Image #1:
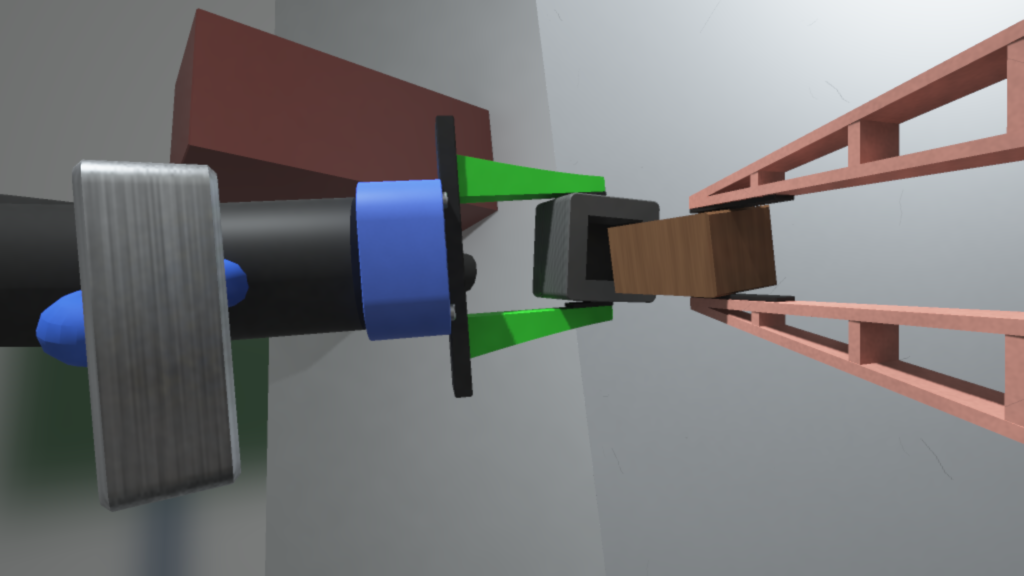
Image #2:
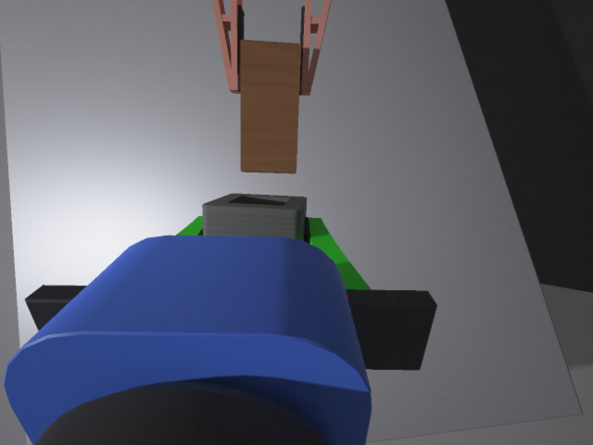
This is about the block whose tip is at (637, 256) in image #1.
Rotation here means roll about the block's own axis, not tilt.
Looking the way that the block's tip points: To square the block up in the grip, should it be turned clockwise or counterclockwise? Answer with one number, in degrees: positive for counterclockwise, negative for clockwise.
-7
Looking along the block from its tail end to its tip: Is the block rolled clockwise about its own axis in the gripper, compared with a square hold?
no
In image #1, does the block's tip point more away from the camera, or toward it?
away
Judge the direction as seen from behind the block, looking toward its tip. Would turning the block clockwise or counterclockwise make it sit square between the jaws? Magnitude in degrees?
clockwise, 7°
